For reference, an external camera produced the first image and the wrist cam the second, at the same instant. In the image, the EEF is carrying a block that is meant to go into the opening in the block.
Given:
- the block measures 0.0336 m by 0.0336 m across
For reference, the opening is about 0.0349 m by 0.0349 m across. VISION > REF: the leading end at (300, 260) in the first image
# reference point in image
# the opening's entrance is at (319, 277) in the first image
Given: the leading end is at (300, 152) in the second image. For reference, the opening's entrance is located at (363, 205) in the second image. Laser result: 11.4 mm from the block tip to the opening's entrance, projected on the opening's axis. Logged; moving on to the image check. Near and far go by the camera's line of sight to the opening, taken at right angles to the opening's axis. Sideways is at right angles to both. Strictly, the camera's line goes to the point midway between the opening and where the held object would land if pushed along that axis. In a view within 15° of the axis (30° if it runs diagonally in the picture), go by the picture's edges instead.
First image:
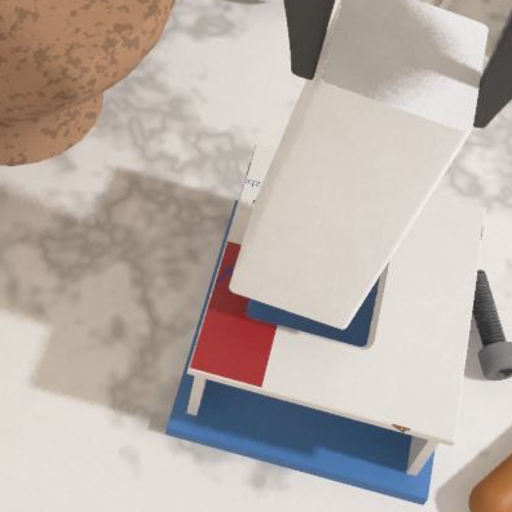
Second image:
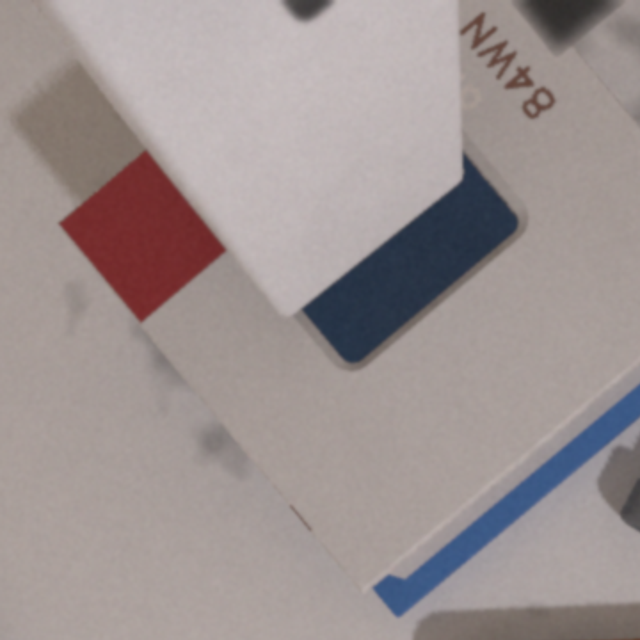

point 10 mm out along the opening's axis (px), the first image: (325, 259)
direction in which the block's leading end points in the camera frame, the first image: [-0.26, 0.59, 0.76]
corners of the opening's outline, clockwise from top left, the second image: (203, 191), (378, 43), (524, 220), (349, 367)
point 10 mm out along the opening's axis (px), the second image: (350, 178)
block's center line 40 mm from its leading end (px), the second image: (241, 6)
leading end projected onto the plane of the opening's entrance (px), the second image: (319, 185)
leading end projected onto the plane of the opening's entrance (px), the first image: (293, 280)
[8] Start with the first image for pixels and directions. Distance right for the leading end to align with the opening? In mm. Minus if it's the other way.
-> 6.5
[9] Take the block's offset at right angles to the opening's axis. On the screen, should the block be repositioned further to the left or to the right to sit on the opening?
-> It should be repositioned further to the right.
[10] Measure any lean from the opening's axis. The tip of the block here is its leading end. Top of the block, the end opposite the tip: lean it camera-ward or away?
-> Camera-ward
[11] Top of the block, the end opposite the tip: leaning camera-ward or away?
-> Away
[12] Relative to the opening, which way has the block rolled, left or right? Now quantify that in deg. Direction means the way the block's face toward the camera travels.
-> left, 1 degree
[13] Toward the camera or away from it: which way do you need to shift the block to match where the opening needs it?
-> Away
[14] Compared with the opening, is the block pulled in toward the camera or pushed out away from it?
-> Pulled in
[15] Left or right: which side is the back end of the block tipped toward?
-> Right
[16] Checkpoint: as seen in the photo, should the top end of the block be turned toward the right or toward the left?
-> left
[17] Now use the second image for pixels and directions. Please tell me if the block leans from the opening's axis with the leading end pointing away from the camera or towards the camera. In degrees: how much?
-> away, 5 degrees
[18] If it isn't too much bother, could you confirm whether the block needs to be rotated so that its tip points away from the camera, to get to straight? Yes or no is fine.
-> No
